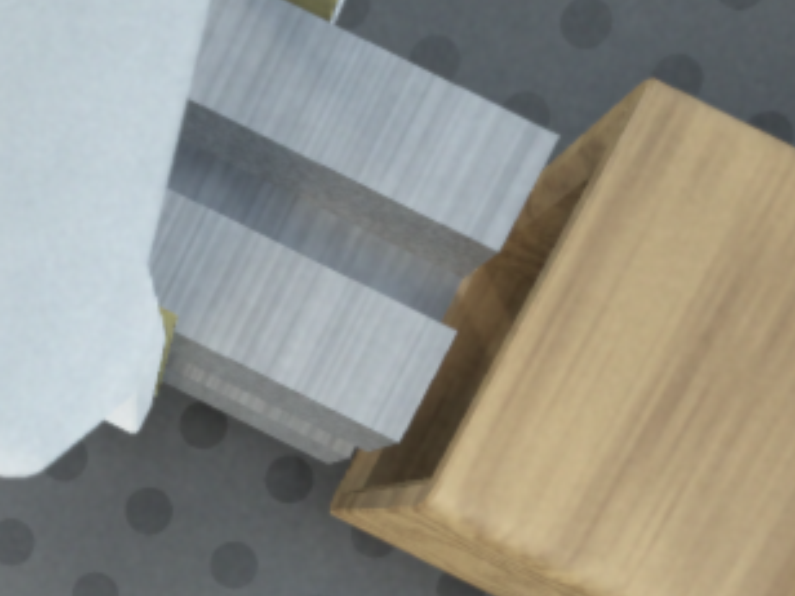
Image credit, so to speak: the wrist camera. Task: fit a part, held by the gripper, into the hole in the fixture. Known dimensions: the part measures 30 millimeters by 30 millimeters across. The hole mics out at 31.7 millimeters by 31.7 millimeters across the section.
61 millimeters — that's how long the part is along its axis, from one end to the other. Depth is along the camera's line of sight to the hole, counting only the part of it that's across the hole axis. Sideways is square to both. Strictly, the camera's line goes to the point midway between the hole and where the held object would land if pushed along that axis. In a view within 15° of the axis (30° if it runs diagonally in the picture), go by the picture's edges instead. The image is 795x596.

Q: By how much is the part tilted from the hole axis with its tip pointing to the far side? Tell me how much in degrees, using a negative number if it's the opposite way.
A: 0
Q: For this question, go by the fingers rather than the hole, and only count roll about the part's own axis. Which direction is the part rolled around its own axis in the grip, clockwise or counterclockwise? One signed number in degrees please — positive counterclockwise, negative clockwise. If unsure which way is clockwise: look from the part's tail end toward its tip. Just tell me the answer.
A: -5
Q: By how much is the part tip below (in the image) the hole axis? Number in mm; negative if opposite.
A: 0
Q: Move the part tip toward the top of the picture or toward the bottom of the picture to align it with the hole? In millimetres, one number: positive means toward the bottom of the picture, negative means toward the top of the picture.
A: 0
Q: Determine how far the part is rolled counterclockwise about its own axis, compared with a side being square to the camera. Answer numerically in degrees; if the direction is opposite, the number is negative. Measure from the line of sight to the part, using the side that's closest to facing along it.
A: +19
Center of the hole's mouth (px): (451, 342)
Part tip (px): (423, 329)
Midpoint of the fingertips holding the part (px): (147, 231)
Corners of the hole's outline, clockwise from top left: (466, 254), (604, 139), (431, 465), (348, 481)
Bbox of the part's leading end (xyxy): [328, 136, 559, 464]
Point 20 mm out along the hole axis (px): (286, 260)
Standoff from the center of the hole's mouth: 3 mm
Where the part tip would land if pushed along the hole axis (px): (451, 343)
